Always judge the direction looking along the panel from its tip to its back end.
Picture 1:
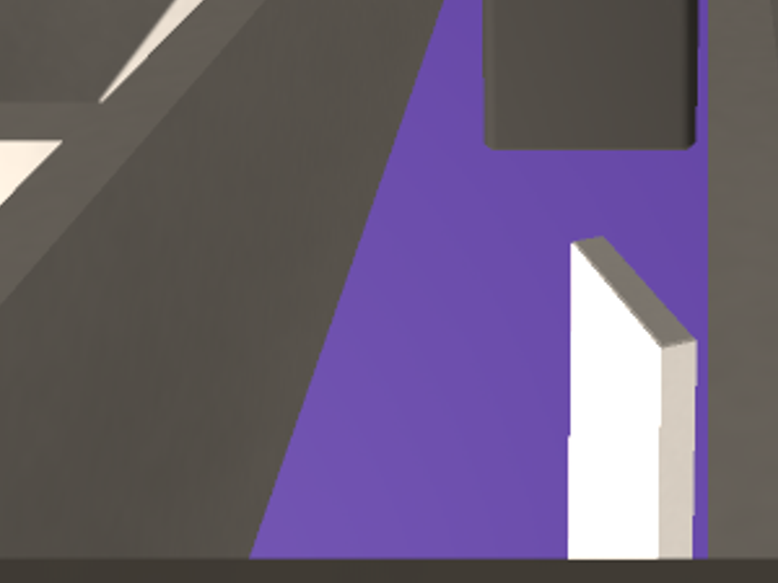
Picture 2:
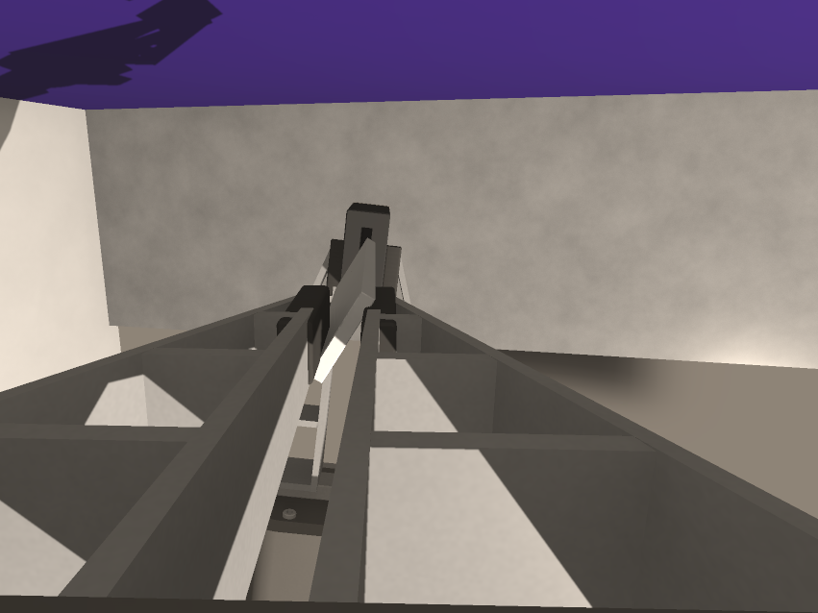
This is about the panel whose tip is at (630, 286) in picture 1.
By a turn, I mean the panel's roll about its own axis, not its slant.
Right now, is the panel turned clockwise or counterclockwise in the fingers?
Counterclockwise
